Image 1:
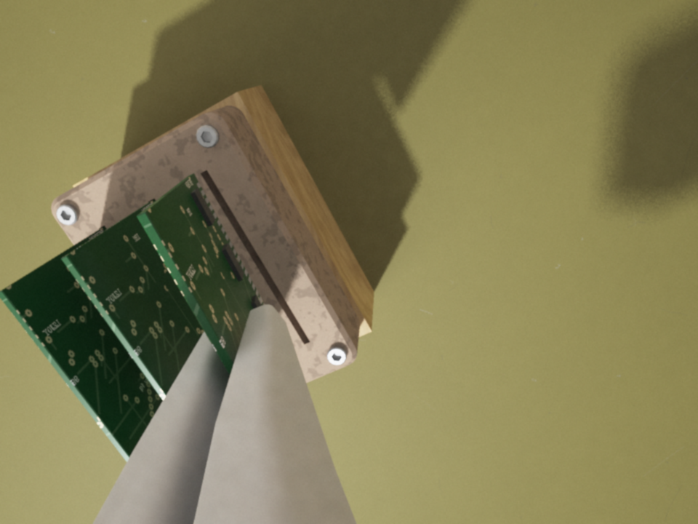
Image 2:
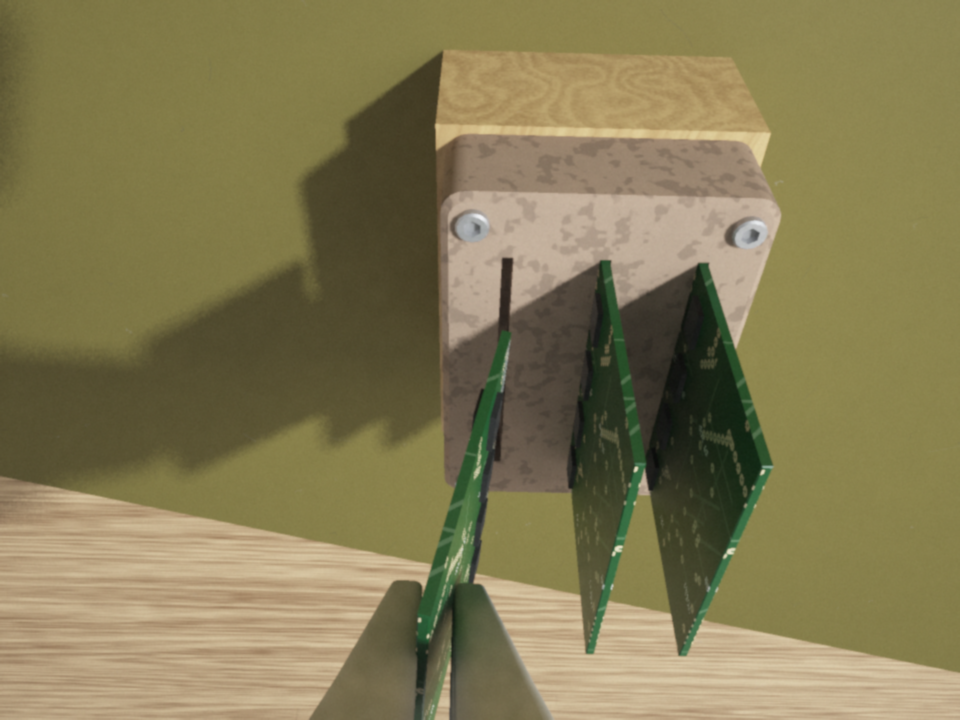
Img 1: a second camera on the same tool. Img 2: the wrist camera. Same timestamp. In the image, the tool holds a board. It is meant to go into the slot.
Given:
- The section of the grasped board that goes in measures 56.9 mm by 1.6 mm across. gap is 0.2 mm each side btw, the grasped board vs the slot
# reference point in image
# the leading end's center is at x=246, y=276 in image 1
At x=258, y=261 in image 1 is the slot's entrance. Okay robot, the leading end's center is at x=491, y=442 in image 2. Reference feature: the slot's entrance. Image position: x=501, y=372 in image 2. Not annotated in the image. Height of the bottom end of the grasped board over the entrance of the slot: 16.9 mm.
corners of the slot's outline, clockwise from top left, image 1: x=201, y=174, x=207, y=171, x=309, y=340, x=303, y=343
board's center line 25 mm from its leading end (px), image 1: x=239, y=311
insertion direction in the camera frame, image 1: [0.07, -0.35, 0.93]
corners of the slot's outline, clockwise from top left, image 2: x=501, y=259, x=513, y=259, x=500, y=460, x=491, y=460
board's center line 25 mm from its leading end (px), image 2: x=460, y=555
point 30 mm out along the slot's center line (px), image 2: x=502, y=494
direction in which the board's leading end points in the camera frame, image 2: [0.21, -0.67, 0.71]
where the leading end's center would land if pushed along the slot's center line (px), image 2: x=491, y=377
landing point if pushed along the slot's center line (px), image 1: x=260, y=254

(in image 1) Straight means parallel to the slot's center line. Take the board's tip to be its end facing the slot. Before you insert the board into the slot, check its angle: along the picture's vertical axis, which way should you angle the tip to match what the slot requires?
Up

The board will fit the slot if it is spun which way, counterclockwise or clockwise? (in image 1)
counterclockwise

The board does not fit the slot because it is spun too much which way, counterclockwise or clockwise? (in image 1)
clockwise

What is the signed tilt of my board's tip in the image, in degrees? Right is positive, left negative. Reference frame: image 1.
-11°

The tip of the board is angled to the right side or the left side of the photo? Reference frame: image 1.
It is angled to the left side.

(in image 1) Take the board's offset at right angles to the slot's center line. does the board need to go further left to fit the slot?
yes

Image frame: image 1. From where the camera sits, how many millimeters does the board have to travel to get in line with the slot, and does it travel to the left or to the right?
1 mm, to the left

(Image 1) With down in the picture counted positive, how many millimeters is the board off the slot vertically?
-2 mm

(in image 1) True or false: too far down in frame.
False

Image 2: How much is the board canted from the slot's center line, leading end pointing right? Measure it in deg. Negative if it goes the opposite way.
12

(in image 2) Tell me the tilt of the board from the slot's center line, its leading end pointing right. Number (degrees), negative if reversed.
12
